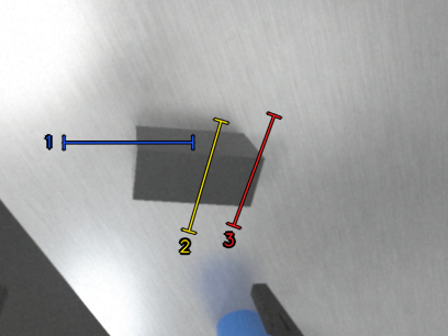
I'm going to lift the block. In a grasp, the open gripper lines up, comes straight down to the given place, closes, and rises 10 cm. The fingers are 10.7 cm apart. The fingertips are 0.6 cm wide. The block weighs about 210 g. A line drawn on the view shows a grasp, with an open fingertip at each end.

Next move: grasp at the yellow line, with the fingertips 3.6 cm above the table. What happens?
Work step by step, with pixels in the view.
Open fingertips: (188, 231) and (221, 121)
Way in: clear.
The fingers overlap it by 1.9 cm from their tips.
Width at the pads: 4.3 cm
Once gripped, the pads press on it head-on.
Weight: about 210 g
Center of mass: (191, 164), 1.2 cm horizontally from the middle of where it's gripped
The pads can hold that.
Answer: It's held firmly, and lifts cleanly.
